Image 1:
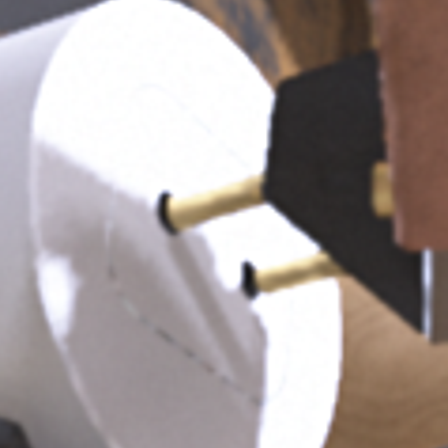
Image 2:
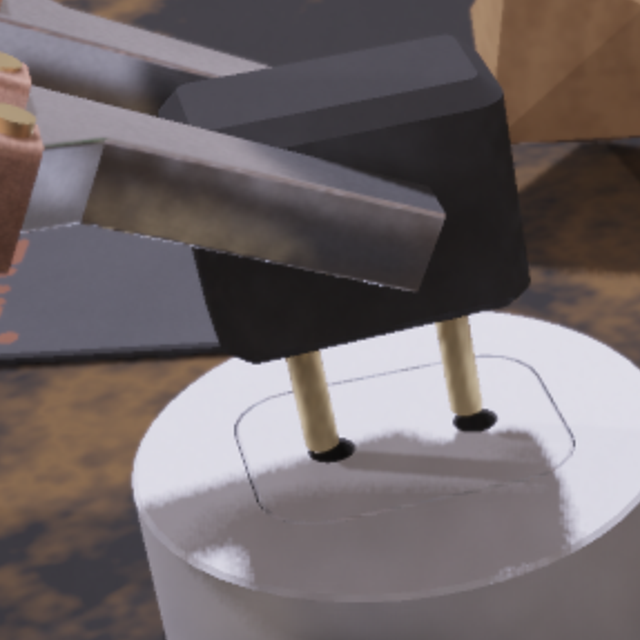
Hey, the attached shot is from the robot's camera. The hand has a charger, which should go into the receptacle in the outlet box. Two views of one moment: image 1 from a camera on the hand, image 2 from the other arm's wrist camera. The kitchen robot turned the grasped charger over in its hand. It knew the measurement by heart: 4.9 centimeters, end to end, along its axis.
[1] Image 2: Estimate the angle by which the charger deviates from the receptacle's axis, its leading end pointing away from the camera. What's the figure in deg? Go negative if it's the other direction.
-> +0.8
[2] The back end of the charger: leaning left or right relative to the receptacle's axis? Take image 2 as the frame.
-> Left
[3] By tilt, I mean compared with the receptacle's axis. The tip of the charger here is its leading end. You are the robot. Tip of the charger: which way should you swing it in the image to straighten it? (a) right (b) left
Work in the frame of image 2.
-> b
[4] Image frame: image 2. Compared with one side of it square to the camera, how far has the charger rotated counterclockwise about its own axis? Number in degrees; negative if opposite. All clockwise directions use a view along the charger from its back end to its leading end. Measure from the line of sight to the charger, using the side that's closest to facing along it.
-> +7.0
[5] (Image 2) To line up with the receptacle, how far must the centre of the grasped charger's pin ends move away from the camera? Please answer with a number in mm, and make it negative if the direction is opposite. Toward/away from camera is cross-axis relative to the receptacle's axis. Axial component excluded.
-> +1.8
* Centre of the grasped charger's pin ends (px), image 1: (221, 249)
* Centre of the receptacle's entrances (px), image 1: (211, 247)
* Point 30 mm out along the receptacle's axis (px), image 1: (415, 195)
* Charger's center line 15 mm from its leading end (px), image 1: (319, 222)
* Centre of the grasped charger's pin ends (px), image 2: (395, 427)
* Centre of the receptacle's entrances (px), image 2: (404, 434)
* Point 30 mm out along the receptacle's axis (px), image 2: (376, 233)
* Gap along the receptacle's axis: 2.5 mm
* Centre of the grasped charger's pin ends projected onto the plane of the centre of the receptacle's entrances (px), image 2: (398, 442)
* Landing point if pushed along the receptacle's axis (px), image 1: (205, 253)
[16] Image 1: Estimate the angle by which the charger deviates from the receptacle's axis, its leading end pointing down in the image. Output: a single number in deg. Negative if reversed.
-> +1.3
